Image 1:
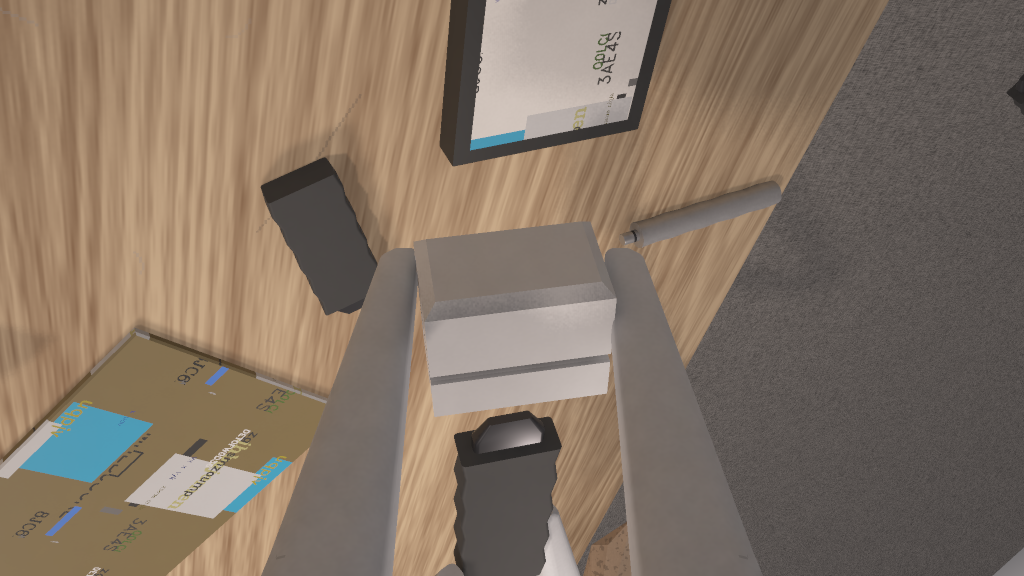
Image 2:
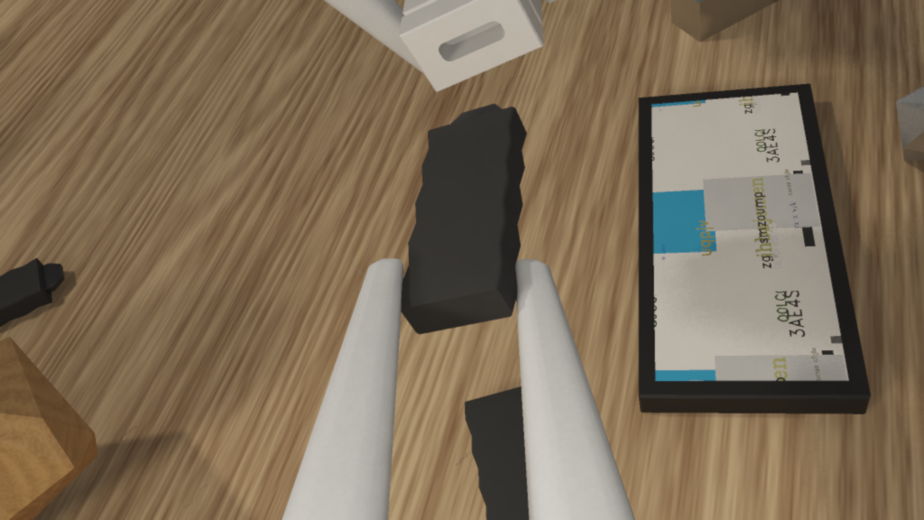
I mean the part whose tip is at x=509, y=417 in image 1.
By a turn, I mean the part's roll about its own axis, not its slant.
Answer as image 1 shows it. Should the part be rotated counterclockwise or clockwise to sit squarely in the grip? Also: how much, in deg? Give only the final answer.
23° counterclockwise
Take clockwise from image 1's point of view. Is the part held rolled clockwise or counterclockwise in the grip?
Clockwise
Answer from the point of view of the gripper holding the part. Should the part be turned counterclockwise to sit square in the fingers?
No
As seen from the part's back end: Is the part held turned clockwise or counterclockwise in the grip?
Counterclockwise
